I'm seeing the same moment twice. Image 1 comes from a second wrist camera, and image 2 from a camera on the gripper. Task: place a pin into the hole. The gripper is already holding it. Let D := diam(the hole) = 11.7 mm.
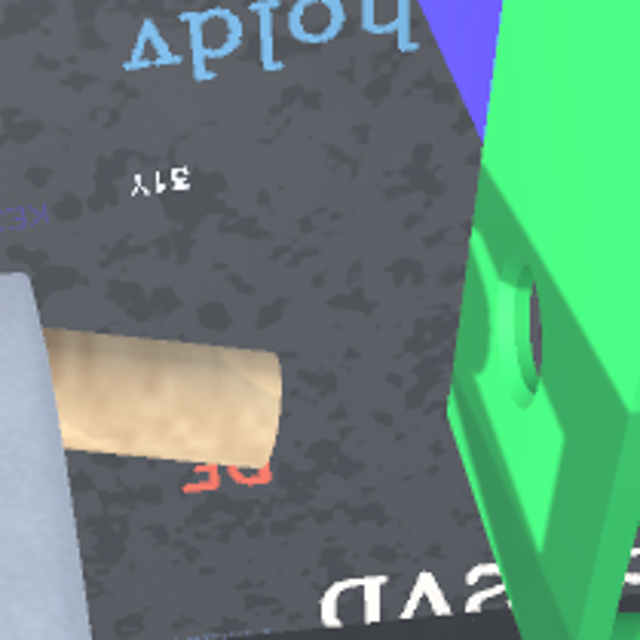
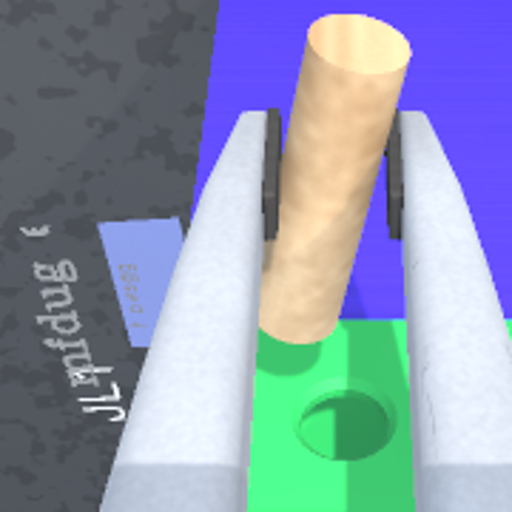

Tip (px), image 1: [266, 410]
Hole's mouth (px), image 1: [518, 330]
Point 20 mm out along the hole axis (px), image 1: [292, 343]
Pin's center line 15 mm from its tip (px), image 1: [103, 393]
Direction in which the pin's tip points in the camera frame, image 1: [0.99, 0.11, 0.06]
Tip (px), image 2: [294, 310]
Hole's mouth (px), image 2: [344, 417]
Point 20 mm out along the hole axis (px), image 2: [344, 312]
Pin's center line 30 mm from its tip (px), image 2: [342, 113]
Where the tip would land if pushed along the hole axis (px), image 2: [298, 430]
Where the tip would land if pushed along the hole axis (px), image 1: [515, 396]

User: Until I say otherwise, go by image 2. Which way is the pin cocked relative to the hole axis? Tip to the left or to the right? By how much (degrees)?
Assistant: Left, 11 degrees

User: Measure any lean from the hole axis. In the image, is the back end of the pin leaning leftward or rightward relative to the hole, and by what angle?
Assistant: Rightward, 11°

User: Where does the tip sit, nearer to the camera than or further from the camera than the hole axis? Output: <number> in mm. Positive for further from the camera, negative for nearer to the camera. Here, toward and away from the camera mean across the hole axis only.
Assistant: -1.9

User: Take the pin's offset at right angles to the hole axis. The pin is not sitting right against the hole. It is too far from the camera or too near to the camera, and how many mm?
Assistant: Too near to the camera, by 1.9 mm.
